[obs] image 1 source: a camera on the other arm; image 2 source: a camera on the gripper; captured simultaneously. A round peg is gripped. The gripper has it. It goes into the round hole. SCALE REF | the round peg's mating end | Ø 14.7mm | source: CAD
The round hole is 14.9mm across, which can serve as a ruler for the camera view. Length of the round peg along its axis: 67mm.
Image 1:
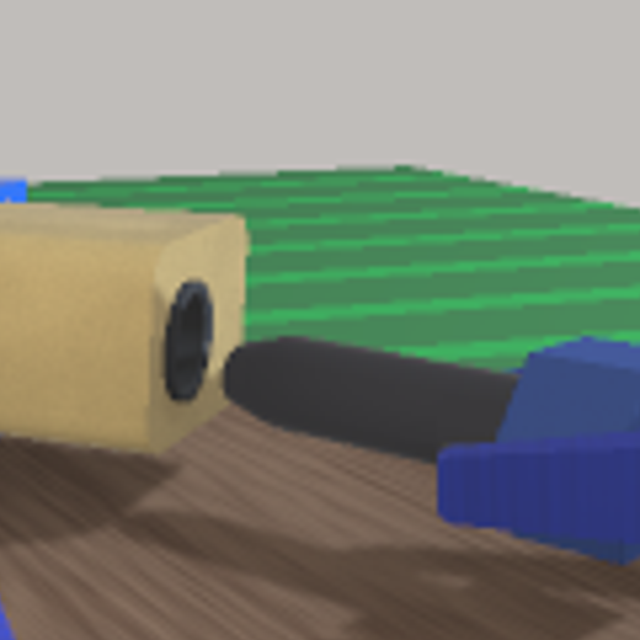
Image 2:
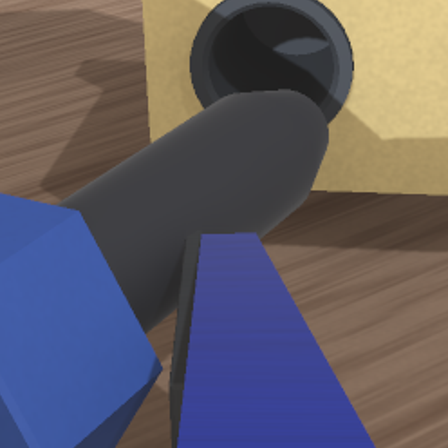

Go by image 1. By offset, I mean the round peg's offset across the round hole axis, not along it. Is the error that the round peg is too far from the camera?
Yes
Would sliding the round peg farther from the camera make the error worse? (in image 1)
Yes
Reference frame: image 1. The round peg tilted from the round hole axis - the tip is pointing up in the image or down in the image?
Up
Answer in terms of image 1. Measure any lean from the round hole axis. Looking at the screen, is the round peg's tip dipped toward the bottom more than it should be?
No
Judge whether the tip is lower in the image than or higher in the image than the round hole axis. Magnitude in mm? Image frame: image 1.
Lower, 4.0 mm
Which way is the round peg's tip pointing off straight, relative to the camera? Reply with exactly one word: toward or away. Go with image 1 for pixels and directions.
away
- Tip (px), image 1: [240, 372]
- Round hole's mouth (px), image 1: [193, 342]
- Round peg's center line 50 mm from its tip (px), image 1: [542, 434]
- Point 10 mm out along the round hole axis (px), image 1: [256, 348]
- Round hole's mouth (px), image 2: [269, 69]
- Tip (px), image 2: [291, 129]
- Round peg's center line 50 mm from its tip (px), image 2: [28, 322]
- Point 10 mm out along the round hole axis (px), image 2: [258, 98]
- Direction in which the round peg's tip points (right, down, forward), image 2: [0.56, -0.36, 0.74]
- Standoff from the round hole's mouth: 6.8 mm
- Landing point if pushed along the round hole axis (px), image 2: [297, 108]
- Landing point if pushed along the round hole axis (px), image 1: [198, 368]
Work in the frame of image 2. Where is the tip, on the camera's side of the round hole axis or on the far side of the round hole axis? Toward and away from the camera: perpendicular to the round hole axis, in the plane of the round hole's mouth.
Far side
